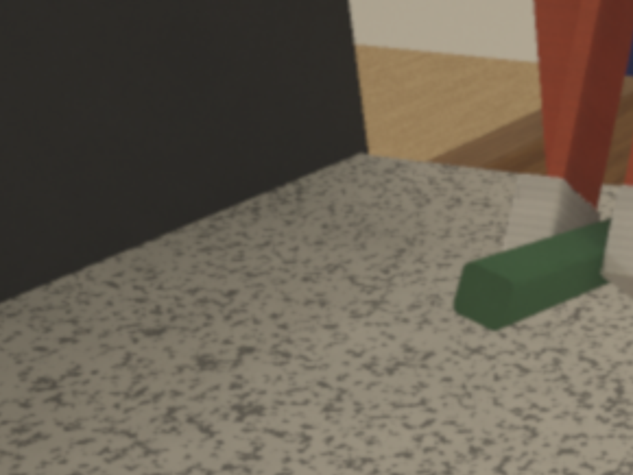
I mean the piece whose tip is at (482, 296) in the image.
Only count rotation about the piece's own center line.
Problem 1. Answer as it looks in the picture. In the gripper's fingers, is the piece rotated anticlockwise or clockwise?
clockwise
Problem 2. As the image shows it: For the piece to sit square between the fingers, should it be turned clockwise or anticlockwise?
anticlockwise
